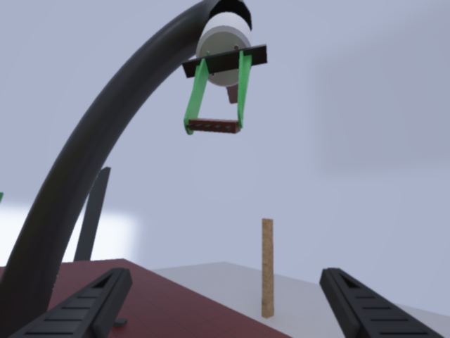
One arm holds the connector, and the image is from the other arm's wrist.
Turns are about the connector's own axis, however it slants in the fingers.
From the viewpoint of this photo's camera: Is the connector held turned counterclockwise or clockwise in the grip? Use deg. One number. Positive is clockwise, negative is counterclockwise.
10

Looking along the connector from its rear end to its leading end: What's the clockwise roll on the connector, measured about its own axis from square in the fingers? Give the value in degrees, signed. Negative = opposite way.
-10

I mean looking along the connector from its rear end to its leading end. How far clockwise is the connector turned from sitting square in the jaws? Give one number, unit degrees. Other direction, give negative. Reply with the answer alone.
-10
